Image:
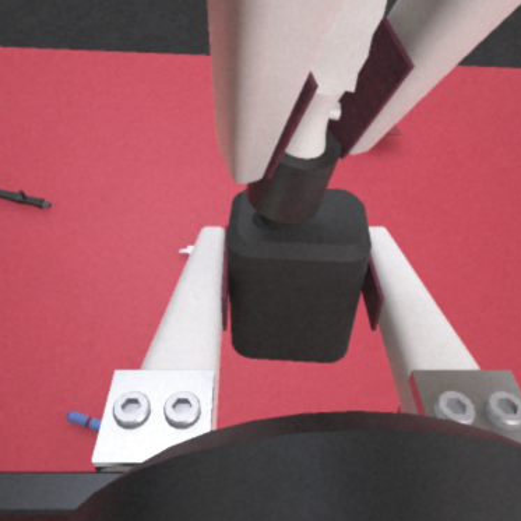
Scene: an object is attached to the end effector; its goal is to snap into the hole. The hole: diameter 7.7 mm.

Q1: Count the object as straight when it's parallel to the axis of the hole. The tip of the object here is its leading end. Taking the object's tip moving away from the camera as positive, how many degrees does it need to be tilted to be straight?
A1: -6.6°

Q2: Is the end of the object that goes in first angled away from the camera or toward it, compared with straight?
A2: away

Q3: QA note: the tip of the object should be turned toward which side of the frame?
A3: Right

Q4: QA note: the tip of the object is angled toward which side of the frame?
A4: Left

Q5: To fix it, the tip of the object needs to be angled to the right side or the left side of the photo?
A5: It needs to be angled to the right side.

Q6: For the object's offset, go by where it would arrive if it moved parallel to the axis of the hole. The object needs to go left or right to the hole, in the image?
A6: Left

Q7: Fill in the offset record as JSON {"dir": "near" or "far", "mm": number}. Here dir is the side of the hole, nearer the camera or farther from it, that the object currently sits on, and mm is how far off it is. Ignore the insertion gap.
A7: {"dir": "near", "mm": 1}

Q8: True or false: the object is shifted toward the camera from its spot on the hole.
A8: True
